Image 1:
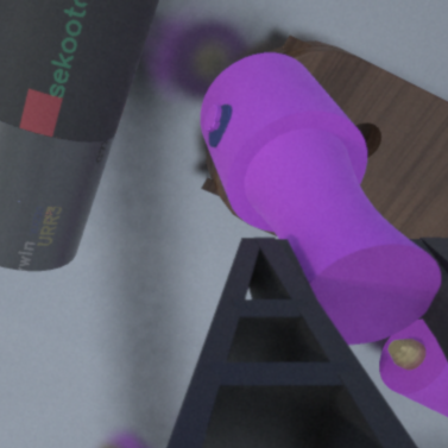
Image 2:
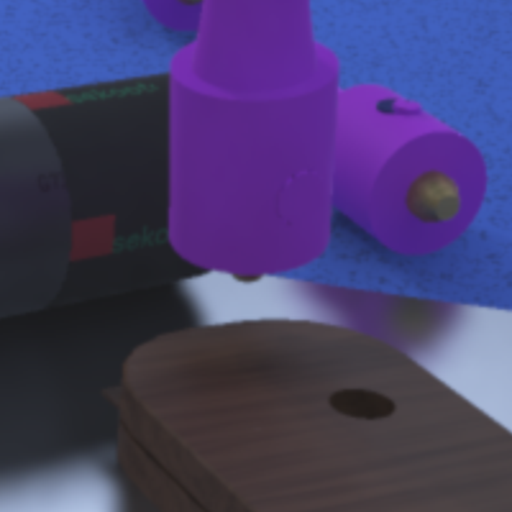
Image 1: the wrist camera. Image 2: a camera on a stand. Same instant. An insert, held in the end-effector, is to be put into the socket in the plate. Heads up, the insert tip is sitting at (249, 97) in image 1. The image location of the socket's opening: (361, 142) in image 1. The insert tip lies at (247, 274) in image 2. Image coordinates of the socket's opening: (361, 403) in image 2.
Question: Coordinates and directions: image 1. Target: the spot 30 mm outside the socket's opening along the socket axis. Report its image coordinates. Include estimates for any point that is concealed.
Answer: (430, 195)

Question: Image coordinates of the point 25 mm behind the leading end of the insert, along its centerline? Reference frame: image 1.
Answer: (284, 156)

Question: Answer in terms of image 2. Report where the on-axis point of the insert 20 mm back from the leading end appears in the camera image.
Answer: (251, 145)

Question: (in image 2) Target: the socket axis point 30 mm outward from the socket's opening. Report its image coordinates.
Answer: (394, 184)

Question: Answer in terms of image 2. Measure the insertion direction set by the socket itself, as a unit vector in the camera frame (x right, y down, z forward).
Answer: [-0.03, 0.88, 0.47]

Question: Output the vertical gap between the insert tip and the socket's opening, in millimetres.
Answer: 5.9 mm

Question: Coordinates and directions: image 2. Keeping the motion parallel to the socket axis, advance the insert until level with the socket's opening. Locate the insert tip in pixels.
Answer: (243, 313)

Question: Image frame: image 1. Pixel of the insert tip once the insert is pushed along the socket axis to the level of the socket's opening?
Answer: (242, 90)

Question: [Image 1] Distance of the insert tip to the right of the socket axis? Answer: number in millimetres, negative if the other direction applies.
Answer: -27.7

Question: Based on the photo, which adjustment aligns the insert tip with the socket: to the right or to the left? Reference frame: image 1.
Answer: right

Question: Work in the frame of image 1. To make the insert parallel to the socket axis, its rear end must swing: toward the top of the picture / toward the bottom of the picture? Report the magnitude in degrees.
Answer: up, 9 deg

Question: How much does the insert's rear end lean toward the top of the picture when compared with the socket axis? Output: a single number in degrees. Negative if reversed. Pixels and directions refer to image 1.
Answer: -9

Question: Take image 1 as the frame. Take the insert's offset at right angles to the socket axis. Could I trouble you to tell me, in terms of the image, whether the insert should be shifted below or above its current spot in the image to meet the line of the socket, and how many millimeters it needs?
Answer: Below, 10.9 mm

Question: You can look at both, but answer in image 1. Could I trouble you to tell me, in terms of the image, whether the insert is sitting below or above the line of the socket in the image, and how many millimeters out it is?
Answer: Above, 10.9 mm

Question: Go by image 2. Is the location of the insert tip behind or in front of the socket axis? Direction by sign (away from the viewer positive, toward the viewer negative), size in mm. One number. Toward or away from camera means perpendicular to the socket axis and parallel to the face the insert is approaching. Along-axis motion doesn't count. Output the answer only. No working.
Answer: +24.4

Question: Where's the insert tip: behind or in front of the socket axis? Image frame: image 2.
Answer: behind
